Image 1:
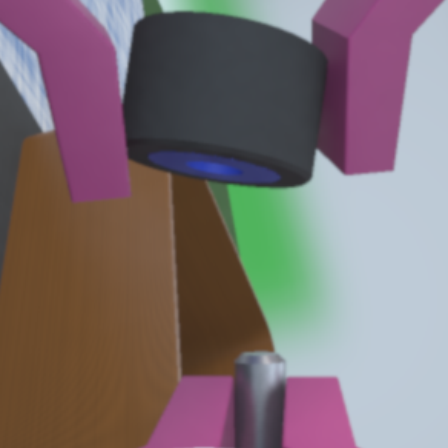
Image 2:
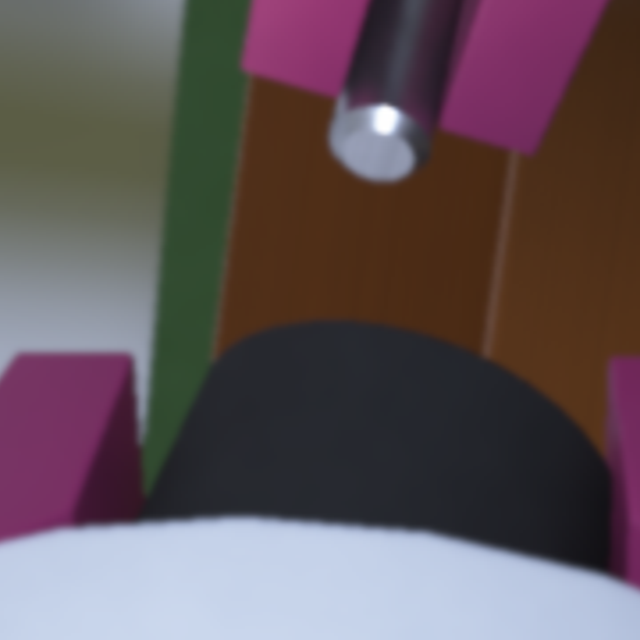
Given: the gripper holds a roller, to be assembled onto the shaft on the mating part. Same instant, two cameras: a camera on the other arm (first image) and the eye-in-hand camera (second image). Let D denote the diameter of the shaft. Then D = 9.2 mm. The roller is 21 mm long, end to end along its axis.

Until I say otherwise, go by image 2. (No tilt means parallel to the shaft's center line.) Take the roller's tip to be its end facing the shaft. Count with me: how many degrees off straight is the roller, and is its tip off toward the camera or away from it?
1.8 degrees, toward the camera.
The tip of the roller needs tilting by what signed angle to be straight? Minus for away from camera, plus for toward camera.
-1.8°
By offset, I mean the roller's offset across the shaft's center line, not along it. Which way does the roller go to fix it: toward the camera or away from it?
Away from the camera, 2 mm.
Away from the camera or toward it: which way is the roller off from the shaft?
toward
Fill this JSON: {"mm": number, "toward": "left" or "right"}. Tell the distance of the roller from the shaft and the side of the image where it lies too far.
{"mm": 8, "toward": "right"}
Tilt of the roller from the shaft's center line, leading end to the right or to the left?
Right
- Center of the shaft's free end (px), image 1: (260, 353)
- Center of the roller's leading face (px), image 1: (214, 168)
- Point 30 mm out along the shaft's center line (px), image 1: (260, 181)
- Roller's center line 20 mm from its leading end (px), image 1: (231, 53)
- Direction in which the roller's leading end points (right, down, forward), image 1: [-0.14, 0.99, -0.02]
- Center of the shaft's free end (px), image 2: (377, 155)
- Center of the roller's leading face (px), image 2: (410, 458)
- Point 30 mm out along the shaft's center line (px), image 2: (312, 429)
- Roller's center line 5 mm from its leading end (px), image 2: (389, 511)
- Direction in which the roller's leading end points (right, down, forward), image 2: [0.29, -0.71, 0.64]
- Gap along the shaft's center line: 32 mm
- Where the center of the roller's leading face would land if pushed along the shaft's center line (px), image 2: (467, 160)
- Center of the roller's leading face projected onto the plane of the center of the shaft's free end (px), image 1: (215, 355)
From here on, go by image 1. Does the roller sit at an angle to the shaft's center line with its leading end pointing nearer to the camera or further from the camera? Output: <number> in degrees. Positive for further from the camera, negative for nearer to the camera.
-1.9
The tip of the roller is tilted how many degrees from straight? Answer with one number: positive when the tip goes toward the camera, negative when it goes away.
+1.9°
